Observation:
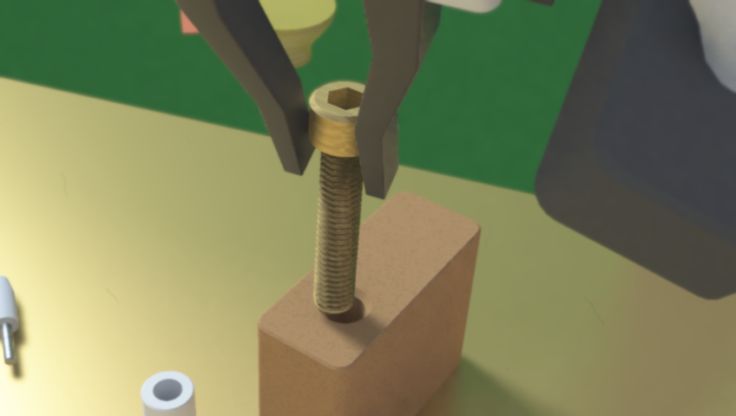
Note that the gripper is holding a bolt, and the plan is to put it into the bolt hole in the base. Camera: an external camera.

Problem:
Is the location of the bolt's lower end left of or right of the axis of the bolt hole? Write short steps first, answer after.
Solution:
Lower end at (333,300), bolt hole at (344,304)
Gap along the axis ≈ 3.0 mm
Pushed straight in, it lands at (333,308)
Its miss has a component of 11.3 px left
Scale that way ≈ 3.43 px/mm
Offset = 11.3 / 3.43 = 3.3 mm
Final answer: Left
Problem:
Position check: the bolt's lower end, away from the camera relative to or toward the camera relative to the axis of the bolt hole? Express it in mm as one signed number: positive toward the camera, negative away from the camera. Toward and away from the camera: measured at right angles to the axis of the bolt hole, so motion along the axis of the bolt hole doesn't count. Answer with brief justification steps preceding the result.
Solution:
Lower end at (333,300), bolt hole at (344,304)
Gap along the axis ≈ 3.0 mm
Pushed straight in, it lands at (333,308)
Its miss has a component of 4.7 px toward the camera
Scale that way ≈ 2.4 px/mm
Offset = 4.7 / 2.4 = 2.0 mm
Final answer: 2.0
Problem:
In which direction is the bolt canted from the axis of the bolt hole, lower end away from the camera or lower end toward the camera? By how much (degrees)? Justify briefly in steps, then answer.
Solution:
Lower end at (333,300)
50 mm back along its center line: (342,160)
If it were straight, that would be at (340,162)
The difference has a component of 2.0 px away from the camera
At about 2.3 px/mm, that's 2.0 / 2.3 = 0.9 mm
Its rear end leans asin(0.9 / 50) = 1° that way, so its lower end points toward the camera
Final answer: 1° toward
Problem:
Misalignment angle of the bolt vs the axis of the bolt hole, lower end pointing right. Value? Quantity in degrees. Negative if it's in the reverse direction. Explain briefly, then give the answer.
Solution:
Lower end at (333,300)
50 mm back along its center line: (342,160)
If it were straight, that would be at (340,162)
The difference has a component of 2.3 px right
At about 3.84 px/mm, that's 2.3 / 3.84 = 0.6 mm
Its rear end leans asin(0.6 / 50) = 1° that way, so its lower end points left
Final answer: -1
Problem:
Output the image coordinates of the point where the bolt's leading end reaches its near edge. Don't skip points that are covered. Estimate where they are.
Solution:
(332,314)
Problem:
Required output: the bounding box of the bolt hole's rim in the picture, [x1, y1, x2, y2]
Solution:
[323, 289, 365, 319]
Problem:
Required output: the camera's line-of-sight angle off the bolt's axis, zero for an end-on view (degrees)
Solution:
47
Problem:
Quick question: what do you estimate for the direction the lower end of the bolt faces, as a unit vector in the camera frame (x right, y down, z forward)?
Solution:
[-0.07, 0.78, 0.62]
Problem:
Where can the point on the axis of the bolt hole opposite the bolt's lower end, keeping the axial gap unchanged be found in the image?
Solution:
(345,296)
